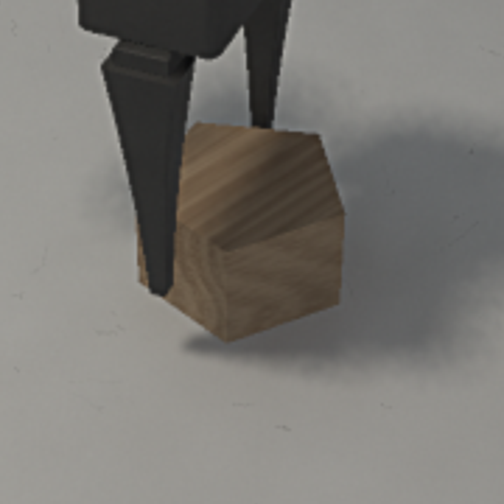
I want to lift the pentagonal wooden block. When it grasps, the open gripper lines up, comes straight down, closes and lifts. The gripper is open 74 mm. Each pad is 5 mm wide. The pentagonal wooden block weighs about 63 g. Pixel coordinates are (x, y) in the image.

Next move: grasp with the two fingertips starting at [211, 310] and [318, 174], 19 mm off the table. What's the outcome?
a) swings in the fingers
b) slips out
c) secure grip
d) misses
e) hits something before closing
c
